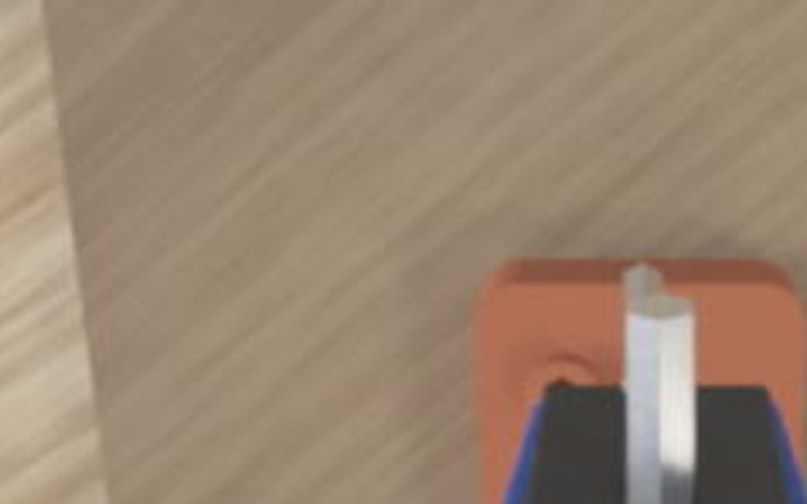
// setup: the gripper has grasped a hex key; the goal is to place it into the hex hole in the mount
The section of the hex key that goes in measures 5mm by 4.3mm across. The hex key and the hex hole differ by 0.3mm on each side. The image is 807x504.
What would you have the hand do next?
Swing the hex key's rear end 2.9° away from the viewer, pivoting on its tip. Move the hex key 8.4 mm to the left and 19.9 mm away from the viewer. Then guide it straight in.

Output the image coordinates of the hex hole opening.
(562, 396)

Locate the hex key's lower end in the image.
(642, 282)

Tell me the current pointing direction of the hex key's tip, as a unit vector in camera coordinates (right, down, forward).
[-0.03, -0.22, 0.97]

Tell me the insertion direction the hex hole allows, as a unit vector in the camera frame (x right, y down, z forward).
[0.00, -0.27, 0.96]

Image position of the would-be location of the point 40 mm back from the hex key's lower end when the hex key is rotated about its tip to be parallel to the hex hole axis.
(637, 467)
